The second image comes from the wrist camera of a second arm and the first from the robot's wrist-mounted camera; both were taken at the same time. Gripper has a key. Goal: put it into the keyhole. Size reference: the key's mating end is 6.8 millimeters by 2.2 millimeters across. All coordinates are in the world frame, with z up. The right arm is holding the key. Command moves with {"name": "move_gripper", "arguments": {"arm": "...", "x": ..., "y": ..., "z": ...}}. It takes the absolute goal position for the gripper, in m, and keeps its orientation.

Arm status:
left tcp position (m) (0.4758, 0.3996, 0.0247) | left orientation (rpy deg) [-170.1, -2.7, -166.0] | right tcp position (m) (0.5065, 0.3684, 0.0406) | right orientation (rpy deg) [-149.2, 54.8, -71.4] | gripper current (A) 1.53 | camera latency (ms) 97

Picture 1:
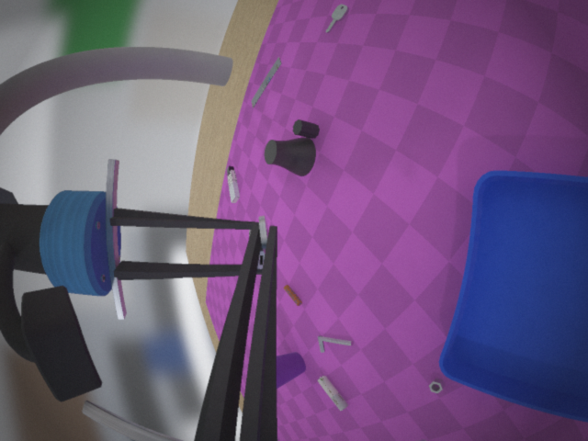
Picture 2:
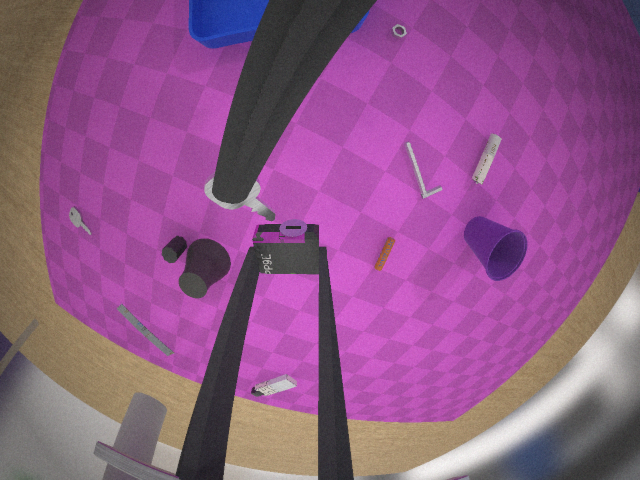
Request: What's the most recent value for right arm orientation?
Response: [-149.2, 54.8, -71.4]

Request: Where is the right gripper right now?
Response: (0.5065, 0.3684, 0.0406)
